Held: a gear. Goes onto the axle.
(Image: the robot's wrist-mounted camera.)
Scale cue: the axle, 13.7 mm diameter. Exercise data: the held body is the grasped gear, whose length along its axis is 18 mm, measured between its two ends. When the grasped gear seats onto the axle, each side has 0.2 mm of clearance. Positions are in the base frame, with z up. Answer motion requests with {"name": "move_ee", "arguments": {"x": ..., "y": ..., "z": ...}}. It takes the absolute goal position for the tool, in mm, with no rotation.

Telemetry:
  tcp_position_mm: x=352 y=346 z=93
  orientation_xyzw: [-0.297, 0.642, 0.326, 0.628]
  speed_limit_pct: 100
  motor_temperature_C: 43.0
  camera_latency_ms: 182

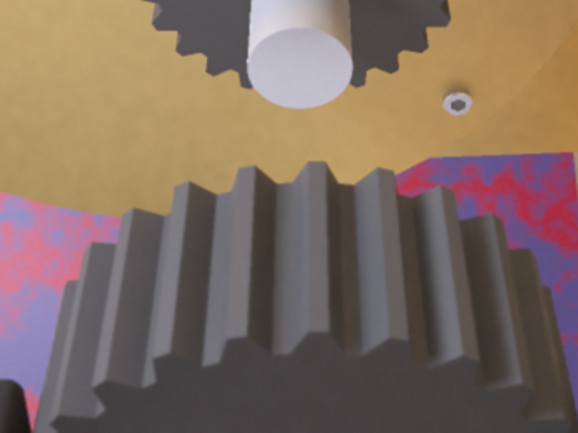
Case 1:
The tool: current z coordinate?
93 mm
